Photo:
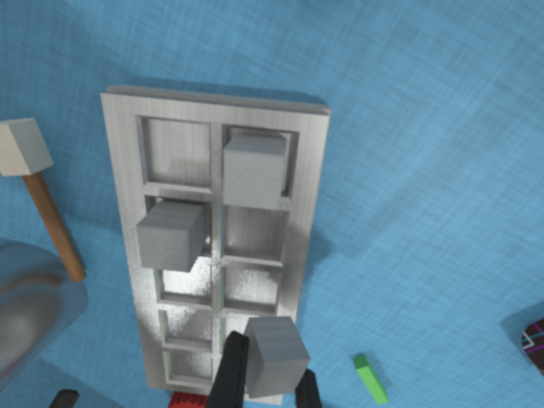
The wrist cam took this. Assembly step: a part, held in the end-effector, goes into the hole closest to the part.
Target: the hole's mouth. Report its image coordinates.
[249, 293]

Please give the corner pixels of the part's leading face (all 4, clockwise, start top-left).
[250, 317], [288, 316], [275, 344], [238, 347]

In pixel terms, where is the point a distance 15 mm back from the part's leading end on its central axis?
[275, 366]

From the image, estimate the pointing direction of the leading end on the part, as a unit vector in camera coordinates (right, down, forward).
[-0.32, -0.46, 0.83]

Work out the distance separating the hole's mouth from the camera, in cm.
13.4 cm

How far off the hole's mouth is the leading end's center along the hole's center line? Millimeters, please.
13.7 mm

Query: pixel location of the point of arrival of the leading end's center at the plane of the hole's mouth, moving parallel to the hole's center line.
[266, 306]

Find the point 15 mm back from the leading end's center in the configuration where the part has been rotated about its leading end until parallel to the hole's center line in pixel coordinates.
[258, 366]

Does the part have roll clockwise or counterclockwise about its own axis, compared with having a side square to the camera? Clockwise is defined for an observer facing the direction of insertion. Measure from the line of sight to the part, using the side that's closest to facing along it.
clockwise

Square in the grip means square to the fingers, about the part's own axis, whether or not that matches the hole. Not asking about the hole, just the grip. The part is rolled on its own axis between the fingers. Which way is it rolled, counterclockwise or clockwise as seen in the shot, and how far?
Counterclockwise, 16.7°

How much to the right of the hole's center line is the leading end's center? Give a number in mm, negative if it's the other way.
8.2

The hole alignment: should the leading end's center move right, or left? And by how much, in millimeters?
8.2 mm left

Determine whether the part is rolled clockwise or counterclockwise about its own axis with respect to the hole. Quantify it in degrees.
13.3 deg clockwise

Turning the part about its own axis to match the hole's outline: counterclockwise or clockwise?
counterclockwise

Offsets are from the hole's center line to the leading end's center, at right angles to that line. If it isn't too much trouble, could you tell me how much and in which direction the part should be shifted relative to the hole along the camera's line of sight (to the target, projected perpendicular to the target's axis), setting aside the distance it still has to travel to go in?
5.7 mm toward the camera

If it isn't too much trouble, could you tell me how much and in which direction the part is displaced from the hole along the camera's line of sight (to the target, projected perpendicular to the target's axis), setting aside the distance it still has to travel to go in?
5.7 mm away from the camera

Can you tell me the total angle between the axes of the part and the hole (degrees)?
23.1
